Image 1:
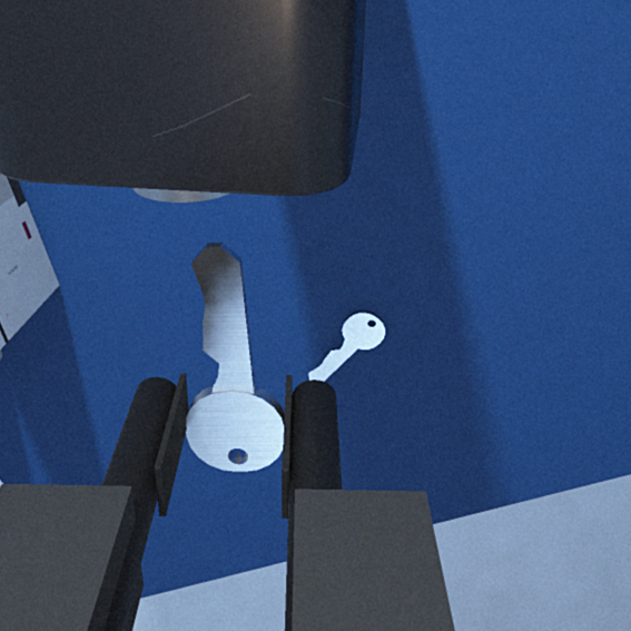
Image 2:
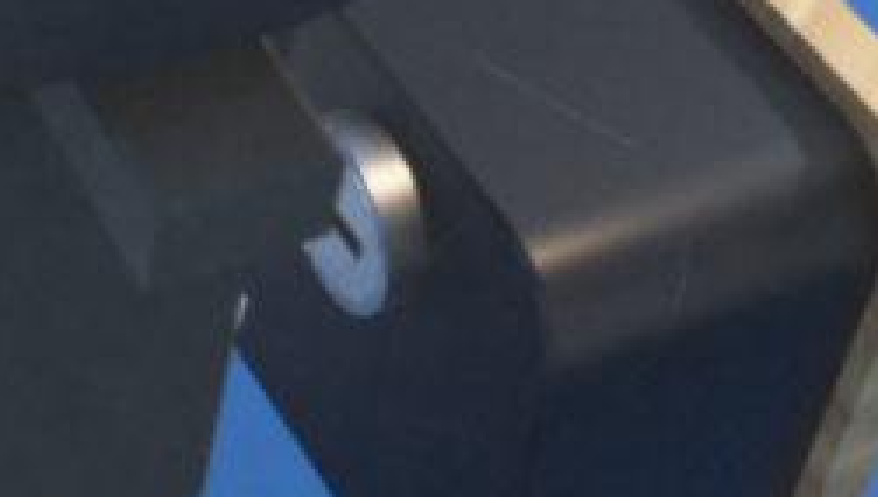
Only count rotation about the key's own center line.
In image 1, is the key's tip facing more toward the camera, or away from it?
Toward
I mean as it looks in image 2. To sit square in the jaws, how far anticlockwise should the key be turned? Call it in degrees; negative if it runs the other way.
-3
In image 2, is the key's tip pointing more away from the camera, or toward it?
Away
